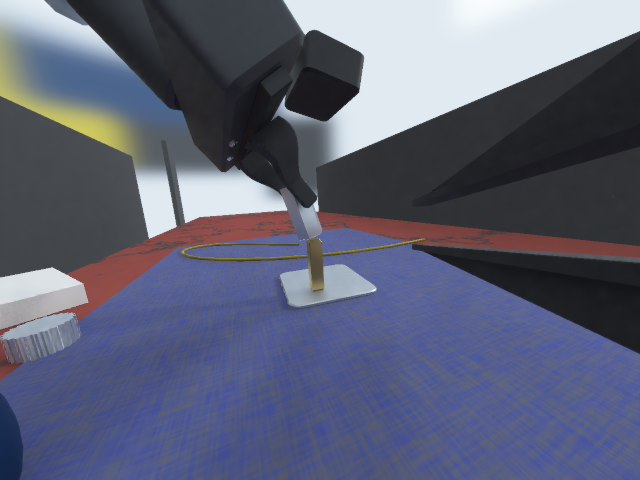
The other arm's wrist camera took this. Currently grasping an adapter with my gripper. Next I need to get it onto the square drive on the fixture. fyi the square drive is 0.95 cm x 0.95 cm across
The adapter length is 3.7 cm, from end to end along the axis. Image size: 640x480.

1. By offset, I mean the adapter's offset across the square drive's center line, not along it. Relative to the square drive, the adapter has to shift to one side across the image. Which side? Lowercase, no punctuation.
right
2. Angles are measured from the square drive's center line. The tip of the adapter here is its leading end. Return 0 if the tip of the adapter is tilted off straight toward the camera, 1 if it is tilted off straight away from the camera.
1
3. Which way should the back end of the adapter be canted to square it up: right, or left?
It should be canted right.
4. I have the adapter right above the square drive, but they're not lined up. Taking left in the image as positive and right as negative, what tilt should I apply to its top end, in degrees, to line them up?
-16°
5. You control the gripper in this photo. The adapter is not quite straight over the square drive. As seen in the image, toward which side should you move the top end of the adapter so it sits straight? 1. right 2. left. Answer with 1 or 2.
1
